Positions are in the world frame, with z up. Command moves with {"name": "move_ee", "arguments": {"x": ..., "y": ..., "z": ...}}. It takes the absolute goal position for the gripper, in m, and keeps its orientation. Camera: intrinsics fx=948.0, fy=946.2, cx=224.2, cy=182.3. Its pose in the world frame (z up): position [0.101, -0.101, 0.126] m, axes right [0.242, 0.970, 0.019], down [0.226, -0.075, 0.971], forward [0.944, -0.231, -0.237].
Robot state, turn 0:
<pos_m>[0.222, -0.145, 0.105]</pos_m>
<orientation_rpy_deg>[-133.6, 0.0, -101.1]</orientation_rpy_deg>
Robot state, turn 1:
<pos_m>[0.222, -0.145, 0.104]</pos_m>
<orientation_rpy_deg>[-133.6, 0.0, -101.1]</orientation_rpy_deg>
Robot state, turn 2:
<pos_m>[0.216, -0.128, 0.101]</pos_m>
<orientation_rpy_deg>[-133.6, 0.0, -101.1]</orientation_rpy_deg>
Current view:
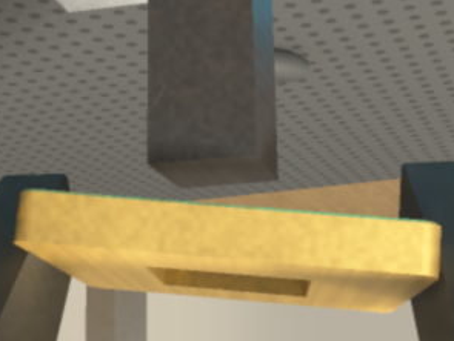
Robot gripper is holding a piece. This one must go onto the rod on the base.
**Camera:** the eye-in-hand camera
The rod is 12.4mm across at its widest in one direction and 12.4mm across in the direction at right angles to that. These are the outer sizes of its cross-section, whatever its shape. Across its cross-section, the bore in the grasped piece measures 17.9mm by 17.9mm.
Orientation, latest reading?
[-133.6, 0.0, -101.1]
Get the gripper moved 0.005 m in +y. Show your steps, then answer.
Now at [0.216, -0.128, 0.101]
Move by [0.000, 0.005, 0.000]
x: 0.216 + 0.000 = 0.216
y: -0.128 + 0.005 = -0.123
z: 0.101 + 0.000 = 0.101
=> {"name": "move_ee", "arguments": {"x": 0.216, "y": -0.123, "z": 0.101}}
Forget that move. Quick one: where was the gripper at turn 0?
[0.222, -0.145, 0.105]
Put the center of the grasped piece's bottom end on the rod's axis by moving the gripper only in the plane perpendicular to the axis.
{"name": "move_ee", "arguments": {"x": 0.213, "y": -0.129, "z": 0.101}}
